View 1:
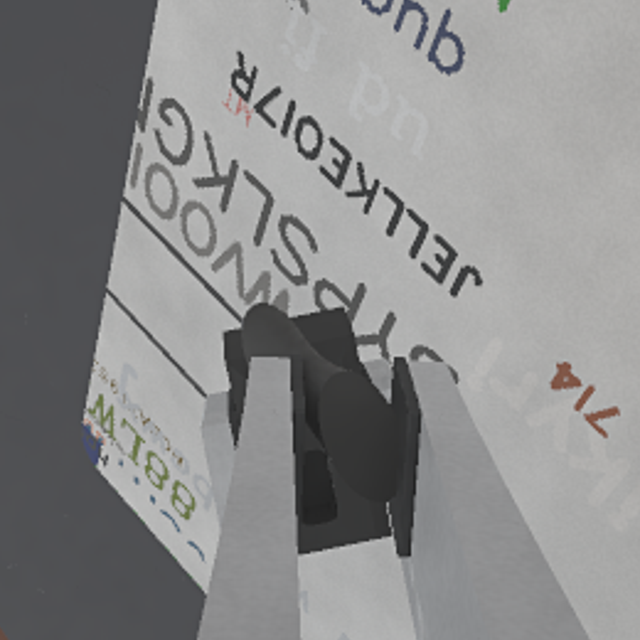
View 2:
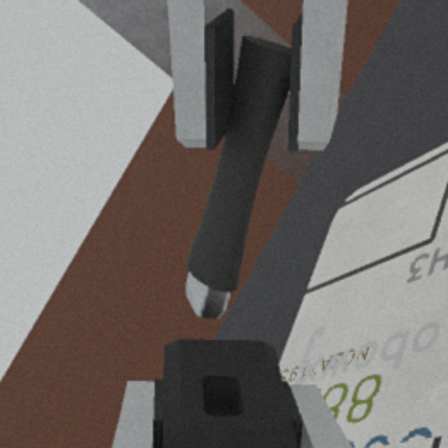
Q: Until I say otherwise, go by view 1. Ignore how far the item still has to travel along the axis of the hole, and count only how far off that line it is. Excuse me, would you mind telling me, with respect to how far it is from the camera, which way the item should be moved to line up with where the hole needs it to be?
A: Farther from the camera
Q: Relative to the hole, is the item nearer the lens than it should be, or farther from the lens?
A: Nearer
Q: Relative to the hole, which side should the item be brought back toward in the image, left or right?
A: Right
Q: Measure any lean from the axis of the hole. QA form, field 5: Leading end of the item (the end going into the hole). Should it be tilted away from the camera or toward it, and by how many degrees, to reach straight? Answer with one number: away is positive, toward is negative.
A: -3°
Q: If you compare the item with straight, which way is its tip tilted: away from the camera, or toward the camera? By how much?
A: Away from the camera, 3 degrees
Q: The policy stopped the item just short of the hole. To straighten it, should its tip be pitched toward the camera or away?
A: Its tip should be pitched toward the camera.
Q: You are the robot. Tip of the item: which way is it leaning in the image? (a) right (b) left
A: b
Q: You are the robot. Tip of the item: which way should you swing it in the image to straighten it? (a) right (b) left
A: a
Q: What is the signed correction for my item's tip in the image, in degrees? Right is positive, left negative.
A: 12°
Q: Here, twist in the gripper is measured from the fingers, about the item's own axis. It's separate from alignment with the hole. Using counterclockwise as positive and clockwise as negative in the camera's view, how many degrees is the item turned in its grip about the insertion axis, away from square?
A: +25°
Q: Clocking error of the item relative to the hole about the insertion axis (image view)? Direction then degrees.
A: CCW 11 deg
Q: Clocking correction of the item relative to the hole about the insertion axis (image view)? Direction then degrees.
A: CW 11 deg
